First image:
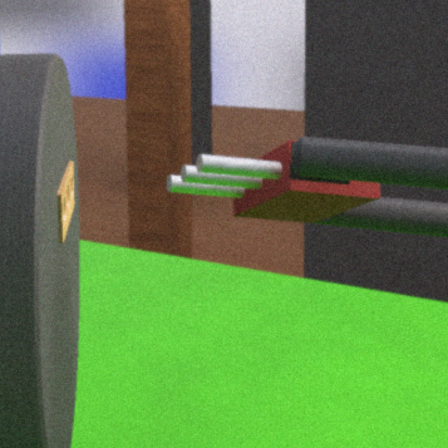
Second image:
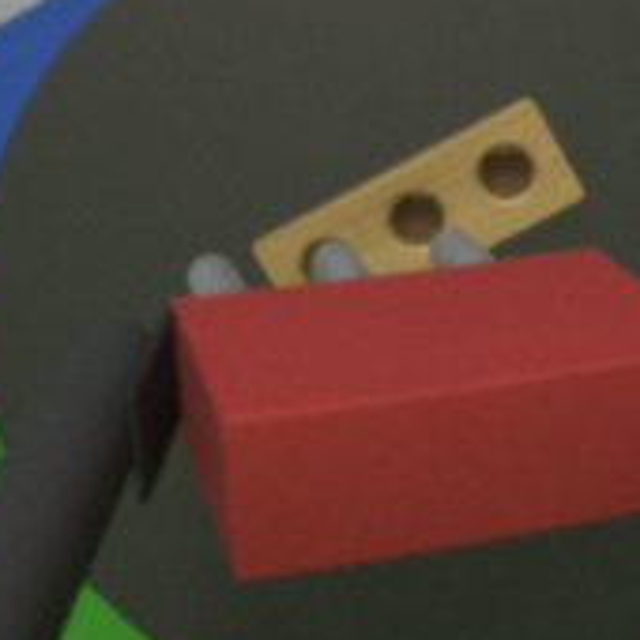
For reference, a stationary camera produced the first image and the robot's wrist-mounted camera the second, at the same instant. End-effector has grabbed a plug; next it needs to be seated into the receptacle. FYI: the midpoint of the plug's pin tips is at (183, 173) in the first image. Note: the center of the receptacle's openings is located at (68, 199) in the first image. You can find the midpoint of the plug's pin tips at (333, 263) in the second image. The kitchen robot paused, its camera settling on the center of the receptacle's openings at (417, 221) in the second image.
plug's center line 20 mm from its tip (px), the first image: (254, 180)
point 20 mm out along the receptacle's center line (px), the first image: (140, 199)
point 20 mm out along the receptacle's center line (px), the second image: (412, 277)
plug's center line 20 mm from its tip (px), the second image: (387, 337)
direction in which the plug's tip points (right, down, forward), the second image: [-0.37, -0.17, 0.91]
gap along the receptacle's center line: 31.7 mm
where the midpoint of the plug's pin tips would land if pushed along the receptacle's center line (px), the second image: (353, 177)
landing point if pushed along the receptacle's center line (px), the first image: (66, 174)
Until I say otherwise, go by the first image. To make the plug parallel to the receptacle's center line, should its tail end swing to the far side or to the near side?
near side
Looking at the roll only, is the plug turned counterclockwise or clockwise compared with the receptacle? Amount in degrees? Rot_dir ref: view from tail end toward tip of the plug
clockwise, 27 degrees
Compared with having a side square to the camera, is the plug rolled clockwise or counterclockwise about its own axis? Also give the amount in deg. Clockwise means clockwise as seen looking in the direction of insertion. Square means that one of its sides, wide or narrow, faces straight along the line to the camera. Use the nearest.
clockwise, 15 degrees
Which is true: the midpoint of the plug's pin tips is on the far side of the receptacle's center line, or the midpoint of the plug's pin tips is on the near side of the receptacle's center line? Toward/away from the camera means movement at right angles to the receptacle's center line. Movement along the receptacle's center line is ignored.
near side
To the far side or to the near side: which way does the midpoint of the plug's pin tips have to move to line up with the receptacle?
far side
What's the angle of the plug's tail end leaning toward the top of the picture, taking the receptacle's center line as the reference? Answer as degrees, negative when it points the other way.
-5
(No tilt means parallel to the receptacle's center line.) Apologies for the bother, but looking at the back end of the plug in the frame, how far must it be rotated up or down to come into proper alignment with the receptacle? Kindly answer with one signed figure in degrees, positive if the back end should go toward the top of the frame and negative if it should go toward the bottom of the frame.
+5°
